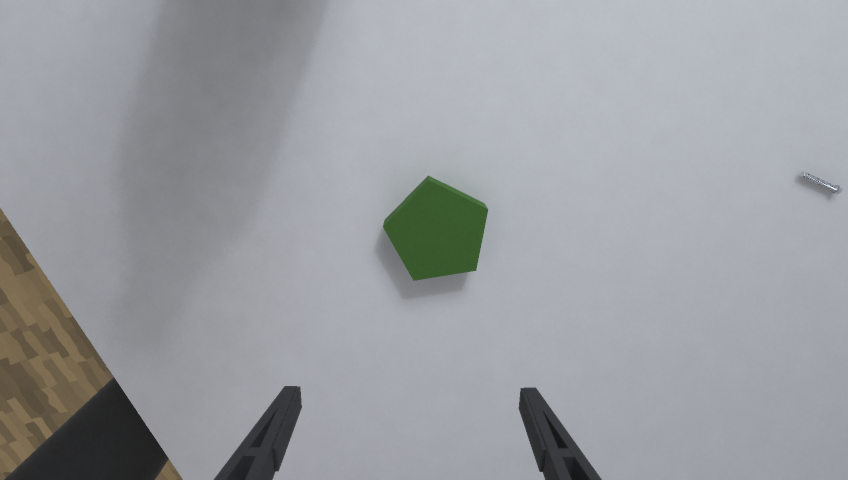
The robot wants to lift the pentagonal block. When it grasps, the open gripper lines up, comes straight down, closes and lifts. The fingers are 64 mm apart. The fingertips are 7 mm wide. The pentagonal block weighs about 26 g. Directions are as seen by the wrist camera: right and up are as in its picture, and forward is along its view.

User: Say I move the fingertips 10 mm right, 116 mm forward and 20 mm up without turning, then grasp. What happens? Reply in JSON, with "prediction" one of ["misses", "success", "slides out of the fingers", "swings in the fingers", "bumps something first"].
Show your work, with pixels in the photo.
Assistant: Open fingertips: (377, 288) and (493, 289)
Their height above the table: 11 mm
Way in: clear.
Between the pads: nothing. They close 3 mm to the side of it.
Answer: {"prediction": "misses"}

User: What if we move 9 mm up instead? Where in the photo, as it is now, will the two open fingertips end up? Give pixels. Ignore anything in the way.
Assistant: (301, 367) and (519, 369)

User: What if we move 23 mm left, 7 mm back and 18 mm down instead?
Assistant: (212, 471) and (443, 472)
